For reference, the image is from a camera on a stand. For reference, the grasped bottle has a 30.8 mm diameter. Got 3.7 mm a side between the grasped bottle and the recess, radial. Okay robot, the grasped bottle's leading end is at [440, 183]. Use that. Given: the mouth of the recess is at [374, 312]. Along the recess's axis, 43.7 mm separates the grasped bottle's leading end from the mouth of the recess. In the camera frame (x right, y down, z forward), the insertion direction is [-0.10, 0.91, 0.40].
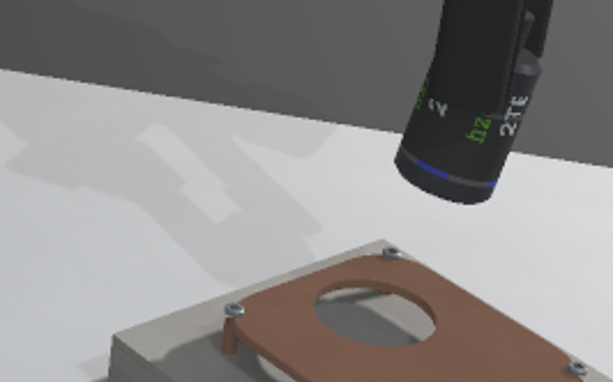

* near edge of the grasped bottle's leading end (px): [439, 198]
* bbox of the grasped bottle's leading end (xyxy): [398, 162, 482, 204]
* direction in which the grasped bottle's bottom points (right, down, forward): [-0.30, 0.91, 0.29]
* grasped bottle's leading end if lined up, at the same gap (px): [396, 186]
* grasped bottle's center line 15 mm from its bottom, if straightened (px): [448, 138]
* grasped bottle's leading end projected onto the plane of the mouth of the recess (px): [417, 307]
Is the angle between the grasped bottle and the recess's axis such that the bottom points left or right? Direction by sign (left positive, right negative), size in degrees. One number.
11
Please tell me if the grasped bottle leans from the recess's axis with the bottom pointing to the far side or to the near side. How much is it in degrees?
8° to the near side
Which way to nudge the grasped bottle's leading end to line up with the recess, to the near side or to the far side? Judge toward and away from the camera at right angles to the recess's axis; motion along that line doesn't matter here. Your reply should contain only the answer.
near side
